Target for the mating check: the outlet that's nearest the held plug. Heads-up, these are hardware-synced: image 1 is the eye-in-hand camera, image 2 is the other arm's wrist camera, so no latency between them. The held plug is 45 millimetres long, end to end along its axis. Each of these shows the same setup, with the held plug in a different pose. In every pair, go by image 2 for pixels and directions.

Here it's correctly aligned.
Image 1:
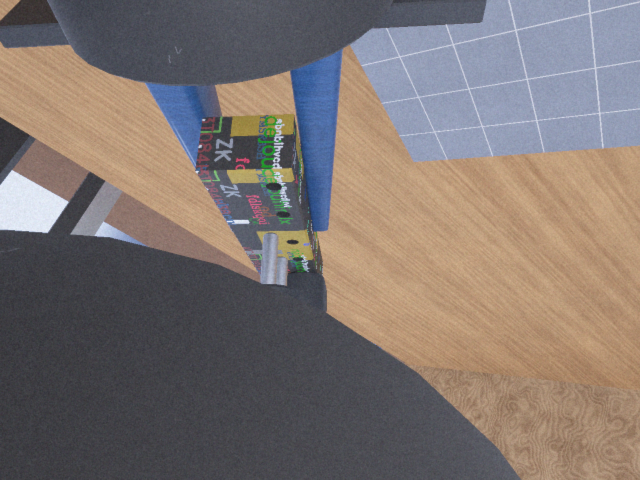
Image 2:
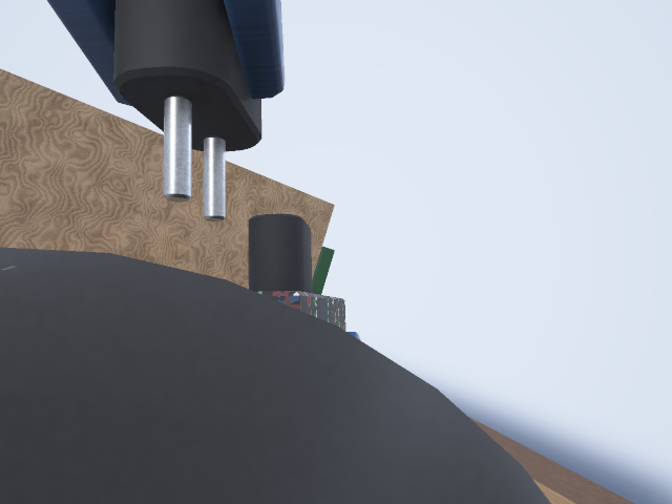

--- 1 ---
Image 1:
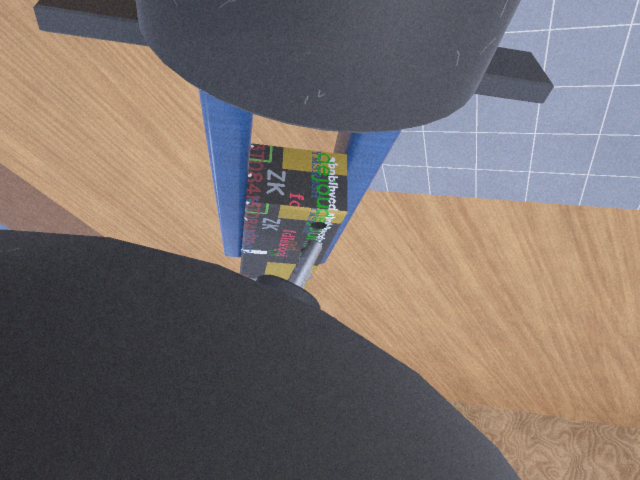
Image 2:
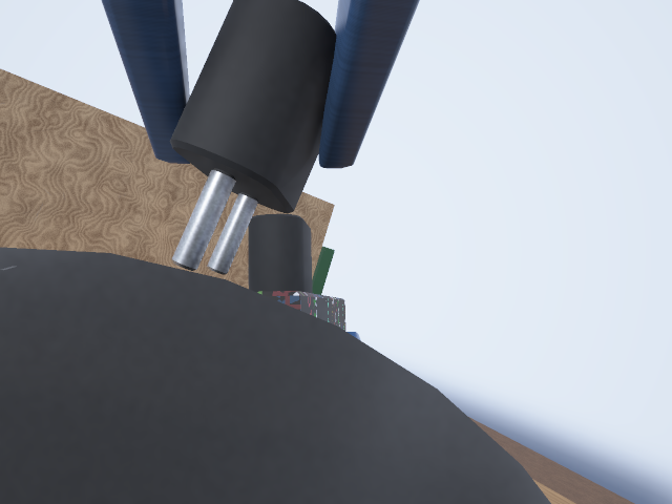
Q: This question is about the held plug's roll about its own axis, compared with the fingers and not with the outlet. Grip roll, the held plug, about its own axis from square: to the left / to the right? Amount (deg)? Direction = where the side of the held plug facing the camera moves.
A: Left, 14 degrees
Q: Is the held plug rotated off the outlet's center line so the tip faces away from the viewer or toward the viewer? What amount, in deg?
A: Away, 9 degrees
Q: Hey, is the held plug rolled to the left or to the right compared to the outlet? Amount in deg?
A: Right, 2 degrees
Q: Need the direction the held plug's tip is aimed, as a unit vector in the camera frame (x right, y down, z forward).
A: [-0.39, 0.92, -0.06]
